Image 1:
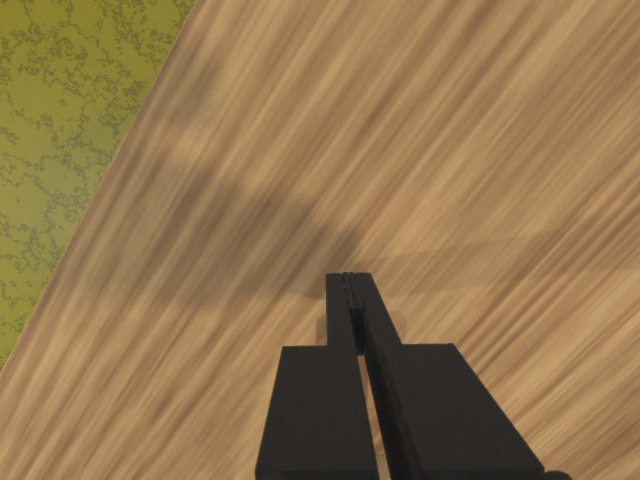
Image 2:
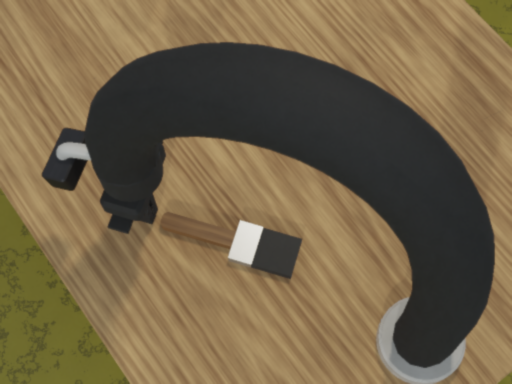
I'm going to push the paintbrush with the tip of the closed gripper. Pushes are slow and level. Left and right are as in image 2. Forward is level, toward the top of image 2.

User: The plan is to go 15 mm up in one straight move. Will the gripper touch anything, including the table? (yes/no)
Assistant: no
